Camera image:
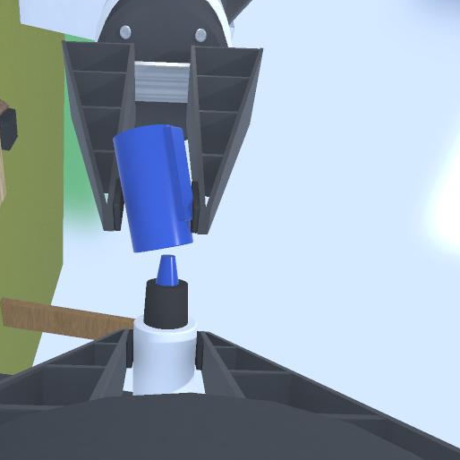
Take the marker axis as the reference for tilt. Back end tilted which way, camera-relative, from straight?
Away from the camera.
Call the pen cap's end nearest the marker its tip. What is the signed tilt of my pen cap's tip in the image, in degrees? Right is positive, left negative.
11.8°
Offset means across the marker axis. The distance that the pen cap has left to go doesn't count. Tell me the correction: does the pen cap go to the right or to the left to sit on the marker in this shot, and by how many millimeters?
To the right, 1.6 millimeters
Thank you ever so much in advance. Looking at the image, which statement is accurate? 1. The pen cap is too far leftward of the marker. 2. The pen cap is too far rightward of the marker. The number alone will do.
1
